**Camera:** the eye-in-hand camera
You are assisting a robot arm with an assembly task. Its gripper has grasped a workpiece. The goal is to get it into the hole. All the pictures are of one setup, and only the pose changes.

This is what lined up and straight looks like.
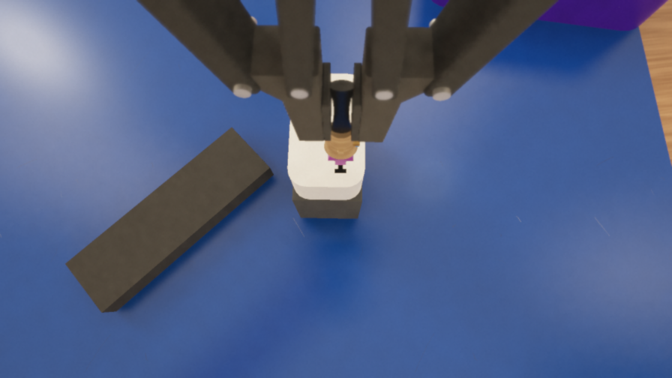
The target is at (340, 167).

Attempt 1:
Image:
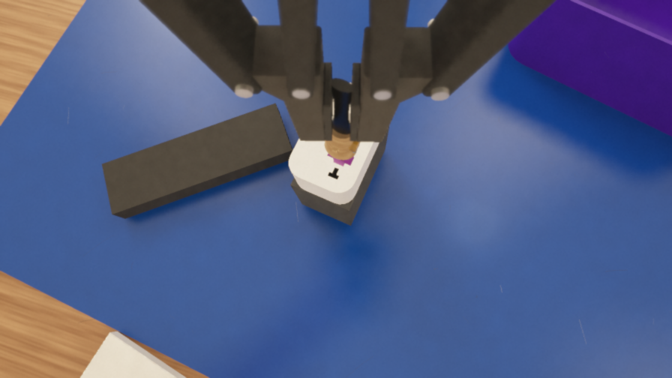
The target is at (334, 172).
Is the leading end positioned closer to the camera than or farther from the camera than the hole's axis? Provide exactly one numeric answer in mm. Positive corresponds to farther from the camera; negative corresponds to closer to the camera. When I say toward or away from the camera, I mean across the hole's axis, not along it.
-2.7
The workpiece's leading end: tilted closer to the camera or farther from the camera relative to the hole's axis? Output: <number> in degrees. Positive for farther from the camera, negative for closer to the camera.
1
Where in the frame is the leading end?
(340, 159)

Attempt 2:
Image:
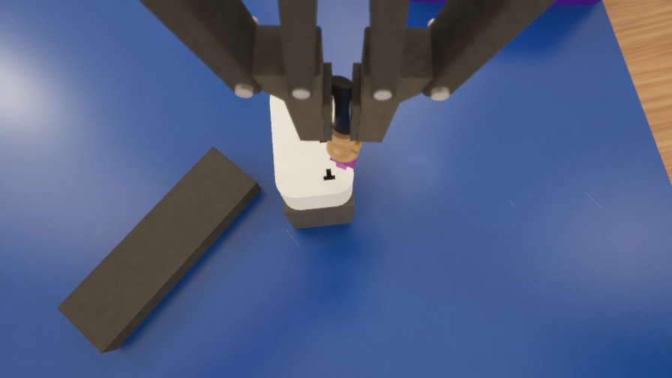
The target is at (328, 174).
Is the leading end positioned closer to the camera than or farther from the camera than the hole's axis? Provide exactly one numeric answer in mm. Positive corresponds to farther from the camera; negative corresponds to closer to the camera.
1.9
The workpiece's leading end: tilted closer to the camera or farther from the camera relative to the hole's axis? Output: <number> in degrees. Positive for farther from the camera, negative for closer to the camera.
-2
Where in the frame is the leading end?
(342, 163)

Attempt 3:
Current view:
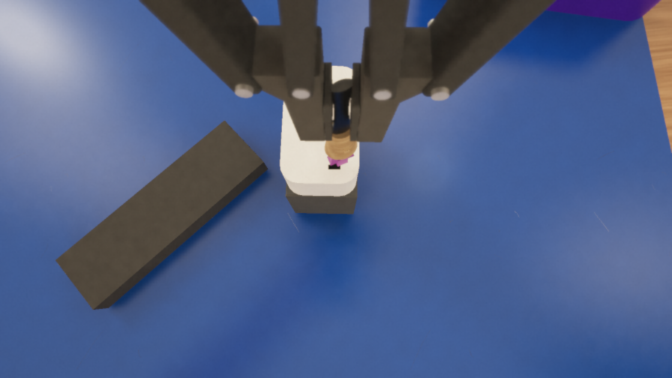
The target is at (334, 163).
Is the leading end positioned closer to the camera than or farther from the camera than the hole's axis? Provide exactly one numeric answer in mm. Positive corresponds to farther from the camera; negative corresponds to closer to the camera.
-0.1
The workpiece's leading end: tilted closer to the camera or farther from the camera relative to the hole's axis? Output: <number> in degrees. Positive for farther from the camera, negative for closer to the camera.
-1
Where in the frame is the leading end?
(340, 159)

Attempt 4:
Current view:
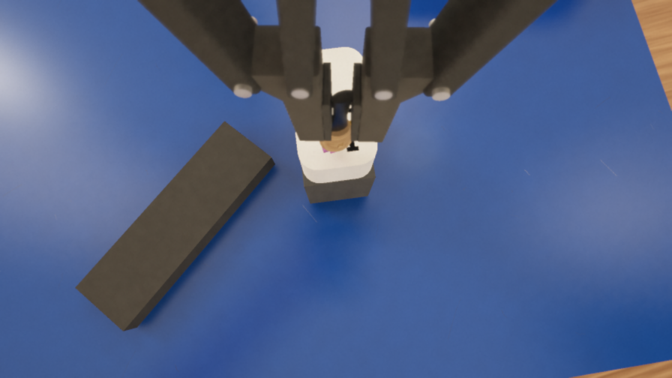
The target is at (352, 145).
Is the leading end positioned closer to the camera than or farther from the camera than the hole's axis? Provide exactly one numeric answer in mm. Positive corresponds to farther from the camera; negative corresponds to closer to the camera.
-2.4
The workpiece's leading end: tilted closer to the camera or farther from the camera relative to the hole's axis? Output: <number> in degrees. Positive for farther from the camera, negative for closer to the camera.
5
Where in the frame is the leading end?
(334, 147)
